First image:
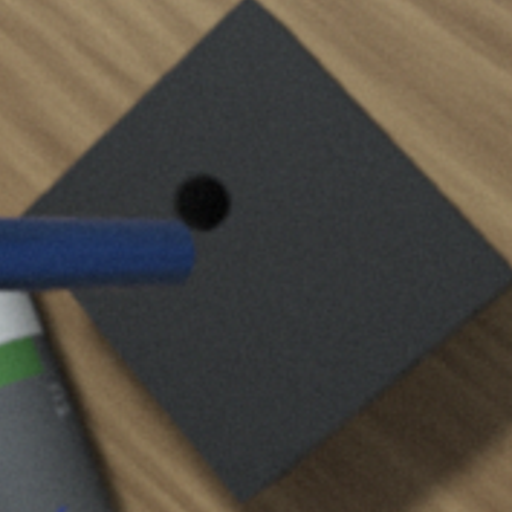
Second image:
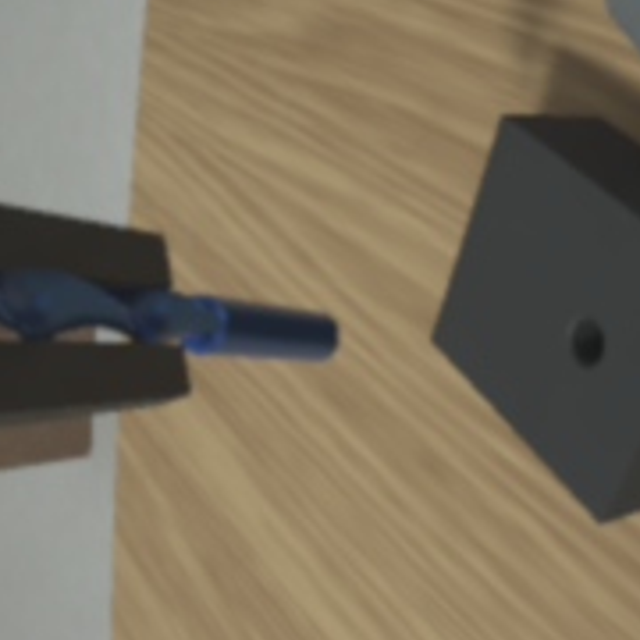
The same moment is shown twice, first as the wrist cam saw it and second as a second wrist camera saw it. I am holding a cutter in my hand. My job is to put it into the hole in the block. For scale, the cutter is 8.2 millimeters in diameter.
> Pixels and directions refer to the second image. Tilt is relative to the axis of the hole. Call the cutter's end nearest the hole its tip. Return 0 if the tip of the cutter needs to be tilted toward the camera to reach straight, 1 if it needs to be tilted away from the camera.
0
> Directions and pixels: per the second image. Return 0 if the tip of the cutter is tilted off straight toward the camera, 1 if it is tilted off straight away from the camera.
1
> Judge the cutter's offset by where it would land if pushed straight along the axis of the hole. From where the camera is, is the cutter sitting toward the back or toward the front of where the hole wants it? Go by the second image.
back
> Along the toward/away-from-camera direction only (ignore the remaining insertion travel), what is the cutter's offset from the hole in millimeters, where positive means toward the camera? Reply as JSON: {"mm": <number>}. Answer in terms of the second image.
{"mm": -11}
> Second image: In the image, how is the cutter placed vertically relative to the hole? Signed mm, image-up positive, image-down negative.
+7 mm
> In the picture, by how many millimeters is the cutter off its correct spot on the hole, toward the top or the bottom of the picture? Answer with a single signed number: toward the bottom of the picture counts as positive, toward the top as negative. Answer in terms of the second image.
-7 mm
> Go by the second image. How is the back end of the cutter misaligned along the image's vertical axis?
Tilted up
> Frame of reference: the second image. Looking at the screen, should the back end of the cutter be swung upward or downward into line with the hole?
downward
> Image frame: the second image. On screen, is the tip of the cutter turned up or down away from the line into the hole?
down
